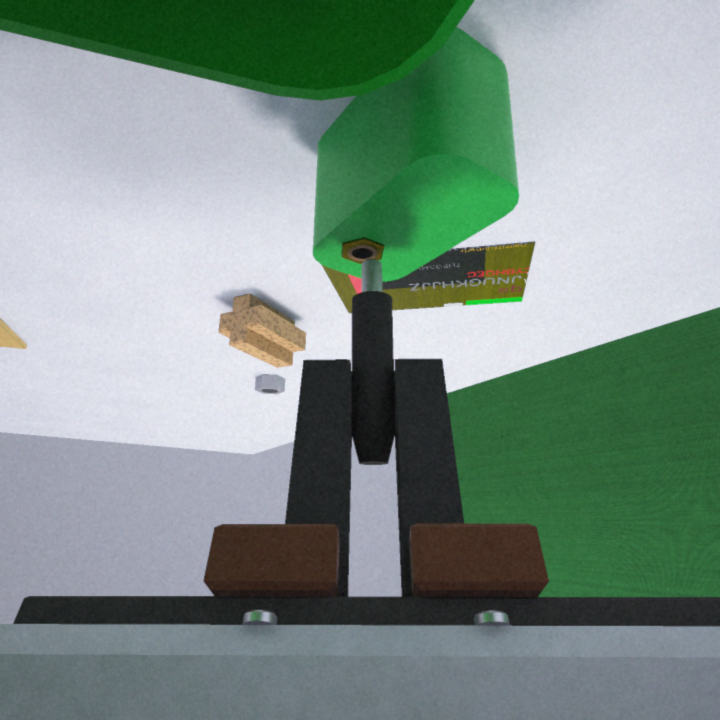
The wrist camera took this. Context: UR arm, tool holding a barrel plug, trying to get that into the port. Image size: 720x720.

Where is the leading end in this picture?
(371, 262)

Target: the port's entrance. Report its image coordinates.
(362, 253)

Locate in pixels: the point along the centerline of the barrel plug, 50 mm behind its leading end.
(373, 451)

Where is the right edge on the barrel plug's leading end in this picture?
(378, 261)

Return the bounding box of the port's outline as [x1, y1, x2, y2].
[351, 247, 373, 258]

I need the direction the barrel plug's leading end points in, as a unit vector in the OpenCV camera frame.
[0.00, -0.95, 0.31]

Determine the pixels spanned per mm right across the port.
3.7

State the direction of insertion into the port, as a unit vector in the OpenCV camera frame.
[0.02, -0.95, 0.31]

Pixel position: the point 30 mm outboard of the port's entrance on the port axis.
(360, 360)

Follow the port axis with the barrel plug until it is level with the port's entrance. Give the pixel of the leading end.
(371, 253)

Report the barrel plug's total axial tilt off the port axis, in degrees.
1°

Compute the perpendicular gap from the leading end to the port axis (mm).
2.5 mm
